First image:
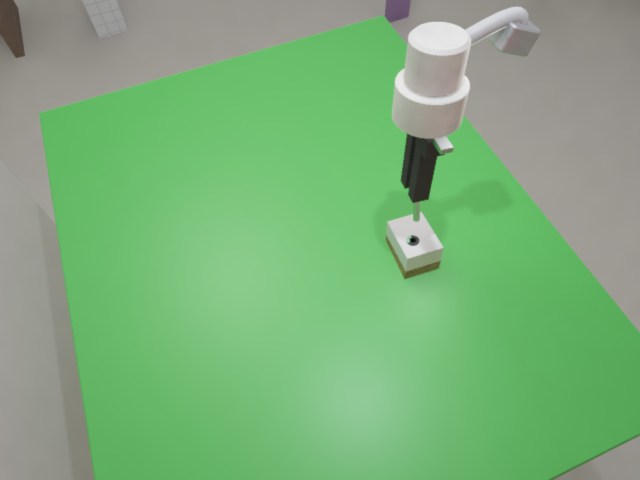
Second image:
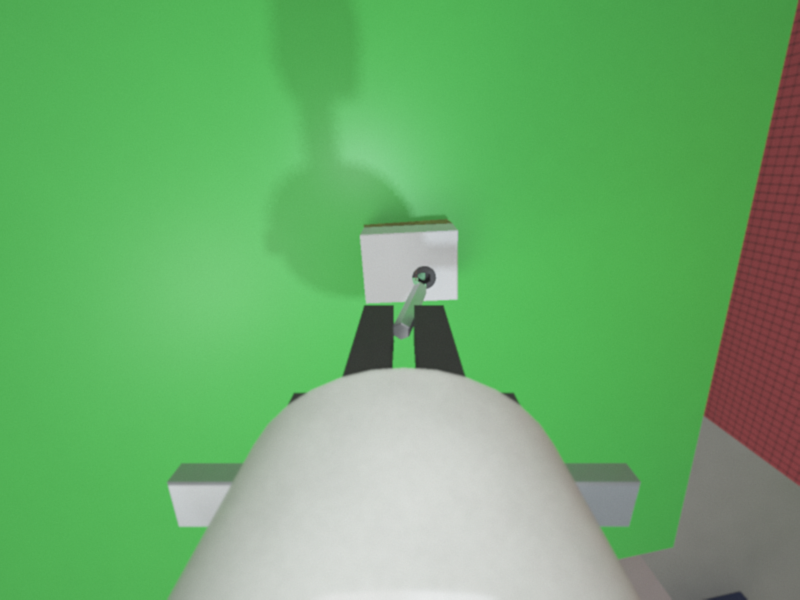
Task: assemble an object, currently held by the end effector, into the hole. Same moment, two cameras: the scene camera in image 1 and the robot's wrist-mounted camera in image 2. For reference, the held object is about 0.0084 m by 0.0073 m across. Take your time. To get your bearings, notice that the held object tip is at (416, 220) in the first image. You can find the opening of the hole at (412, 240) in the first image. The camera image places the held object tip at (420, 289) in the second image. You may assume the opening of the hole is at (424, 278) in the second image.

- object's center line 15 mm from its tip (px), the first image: (416, 209)
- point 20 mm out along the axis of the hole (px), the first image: (414, 229)
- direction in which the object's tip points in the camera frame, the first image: [0.13, 0.76, 0.64]
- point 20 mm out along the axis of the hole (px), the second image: (426, 288)
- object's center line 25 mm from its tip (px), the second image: (412, 306)
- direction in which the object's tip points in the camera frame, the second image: [0.20, -0.36, 0.91]
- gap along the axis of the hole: 30.9 mm
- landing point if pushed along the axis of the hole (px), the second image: (418, 273)
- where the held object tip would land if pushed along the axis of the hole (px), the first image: (414, 237)
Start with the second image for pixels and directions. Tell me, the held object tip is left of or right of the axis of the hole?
left
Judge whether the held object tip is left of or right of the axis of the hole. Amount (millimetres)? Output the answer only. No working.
3.4 mm left
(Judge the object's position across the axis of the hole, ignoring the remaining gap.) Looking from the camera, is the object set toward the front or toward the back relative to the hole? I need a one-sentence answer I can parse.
It is set toward the front.
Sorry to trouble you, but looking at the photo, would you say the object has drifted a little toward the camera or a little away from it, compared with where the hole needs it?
toward
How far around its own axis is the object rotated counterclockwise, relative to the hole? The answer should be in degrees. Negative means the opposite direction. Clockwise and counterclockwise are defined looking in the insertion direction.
-2.6
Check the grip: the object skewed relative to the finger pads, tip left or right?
right
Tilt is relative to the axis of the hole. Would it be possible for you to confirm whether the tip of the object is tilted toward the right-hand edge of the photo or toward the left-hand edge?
It is tilted toward the right-hand edge.
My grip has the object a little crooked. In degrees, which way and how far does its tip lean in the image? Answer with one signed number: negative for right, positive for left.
-11.4°
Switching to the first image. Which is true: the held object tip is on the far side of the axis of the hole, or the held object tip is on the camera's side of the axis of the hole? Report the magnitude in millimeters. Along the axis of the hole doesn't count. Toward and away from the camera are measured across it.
5.1 mm to the far side
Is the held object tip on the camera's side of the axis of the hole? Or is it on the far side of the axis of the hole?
far side
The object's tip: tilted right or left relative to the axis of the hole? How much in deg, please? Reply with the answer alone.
5.8° right
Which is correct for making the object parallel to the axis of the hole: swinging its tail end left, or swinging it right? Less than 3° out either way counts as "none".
right
